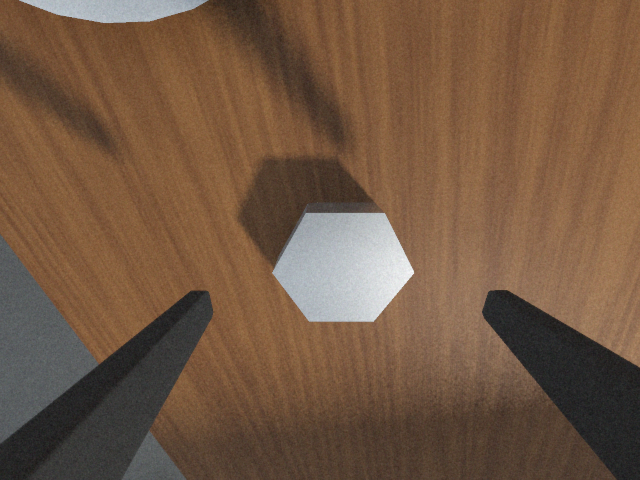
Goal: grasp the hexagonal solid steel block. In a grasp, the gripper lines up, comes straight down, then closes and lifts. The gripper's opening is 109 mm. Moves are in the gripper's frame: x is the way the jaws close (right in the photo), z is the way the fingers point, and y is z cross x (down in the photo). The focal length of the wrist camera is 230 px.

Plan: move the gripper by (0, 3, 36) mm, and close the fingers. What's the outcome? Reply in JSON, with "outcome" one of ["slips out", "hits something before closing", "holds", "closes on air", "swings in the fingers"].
{"outcome": "holds"}
